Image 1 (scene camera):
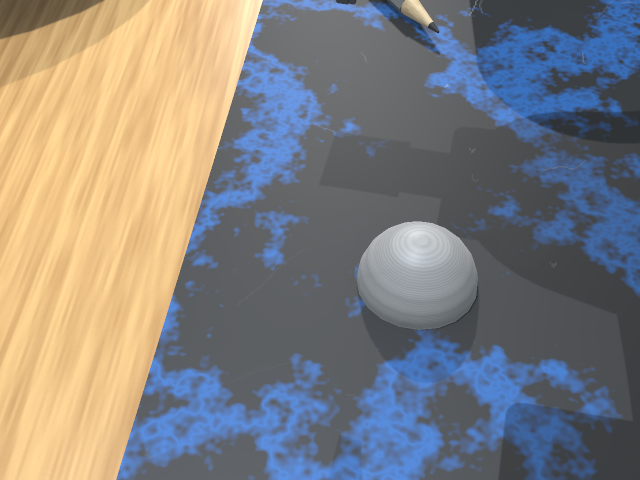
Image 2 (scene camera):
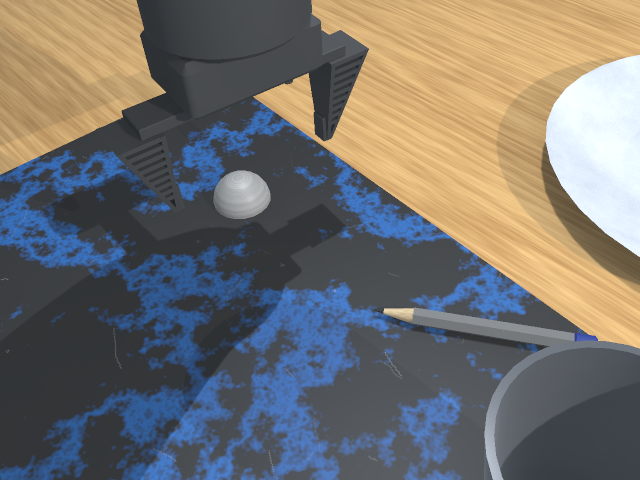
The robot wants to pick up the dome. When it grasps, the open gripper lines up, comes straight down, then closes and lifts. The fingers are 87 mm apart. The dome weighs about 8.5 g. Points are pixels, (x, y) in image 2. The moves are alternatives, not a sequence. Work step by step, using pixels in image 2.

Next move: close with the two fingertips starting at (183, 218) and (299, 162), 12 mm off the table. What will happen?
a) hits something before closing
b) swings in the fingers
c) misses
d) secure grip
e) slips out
Way in: clear.
The fingers overlap it by 7 mm from their tips.
They meet a corner or a slope.
That's too steep for friction to hold.
Answer: e

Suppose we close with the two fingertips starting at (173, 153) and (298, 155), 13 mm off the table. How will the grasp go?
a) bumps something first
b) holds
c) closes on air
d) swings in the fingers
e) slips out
Way in: clear.
Between the pads: nothing. They close 13 mm to the side of it.
Answer: c
